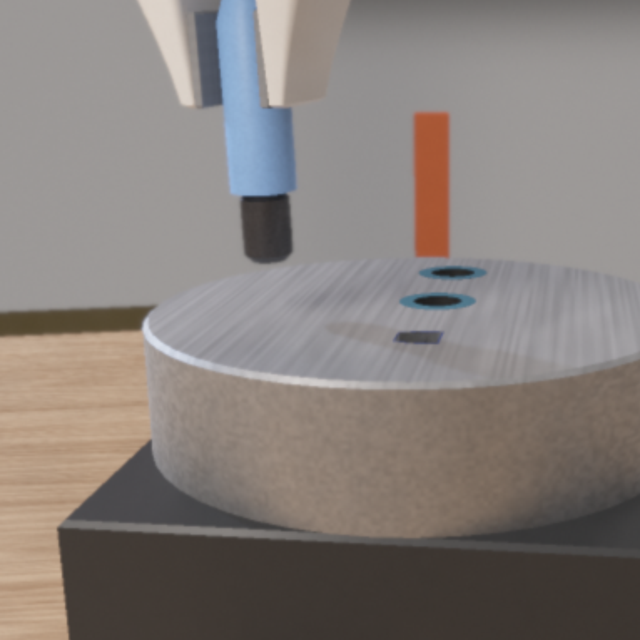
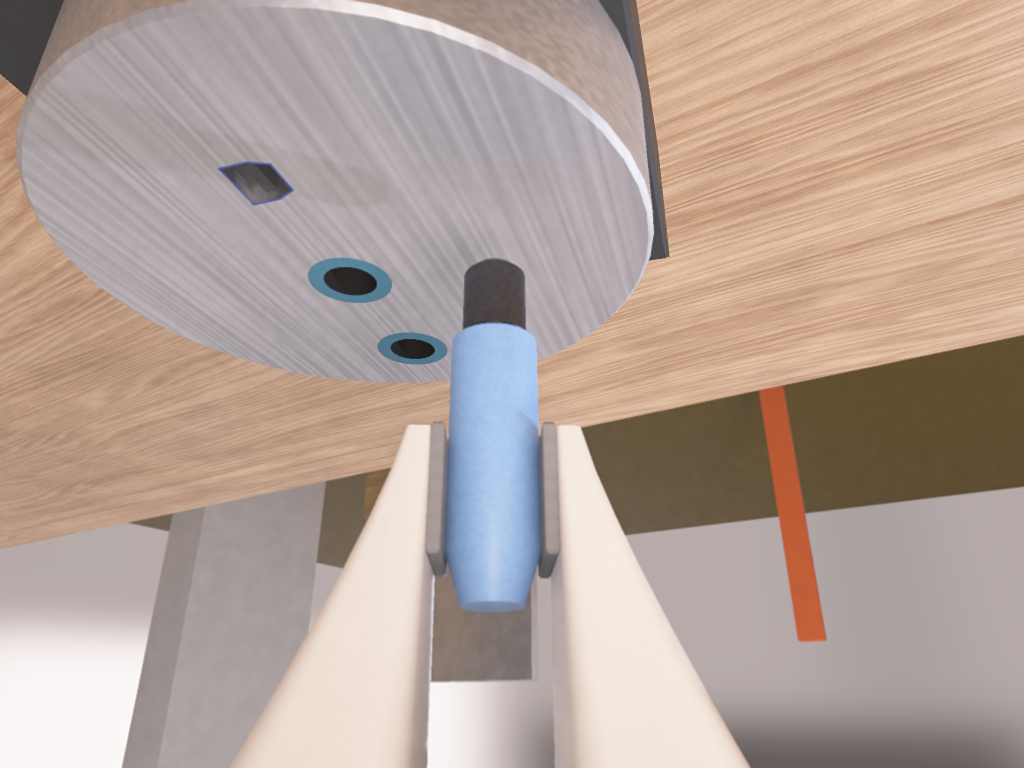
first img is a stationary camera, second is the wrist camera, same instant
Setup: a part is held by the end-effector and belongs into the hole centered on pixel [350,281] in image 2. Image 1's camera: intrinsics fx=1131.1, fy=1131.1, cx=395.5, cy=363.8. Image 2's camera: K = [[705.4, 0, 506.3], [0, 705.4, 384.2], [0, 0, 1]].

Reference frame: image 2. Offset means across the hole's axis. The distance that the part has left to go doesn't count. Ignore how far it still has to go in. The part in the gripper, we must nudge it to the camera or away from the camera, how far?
Away from the camera, 23.2 mm.
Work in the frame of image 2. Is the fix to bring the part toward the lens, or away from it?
Away from the lens, 23.2 mm.
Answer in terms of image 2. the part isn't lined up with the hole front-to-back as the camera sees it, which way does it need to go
back, away from the camera
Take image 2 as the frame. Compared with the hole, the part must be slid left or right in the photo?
Left
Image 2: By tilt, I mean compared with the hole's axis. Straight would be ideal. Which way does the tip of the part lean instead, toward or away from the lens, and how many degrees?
Away from the lens, 2°
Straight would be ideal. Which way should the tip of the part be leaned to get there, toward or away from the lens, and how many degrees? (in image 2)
Toward the lens, 2°
